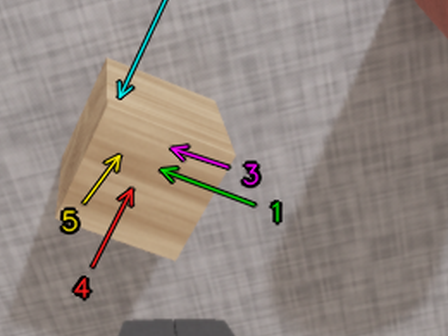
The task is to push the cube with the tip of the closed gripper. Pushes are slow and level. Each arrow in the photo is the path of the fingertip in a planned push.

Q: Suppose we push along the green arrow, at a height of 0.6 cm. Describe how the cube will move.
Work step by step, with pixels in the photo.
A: The push goes from (254, 204) to (161, 169).
In the photo, it goes mostly left.
The center of mass is at (140, 156). Projected to the push's height, it's at (137, 134).
The push's line passes below the center of mass.
Pushing left, below the center of mass, turns it clockwise.
Answer: It slides, and turns clockwise by about 25° (seen from above).
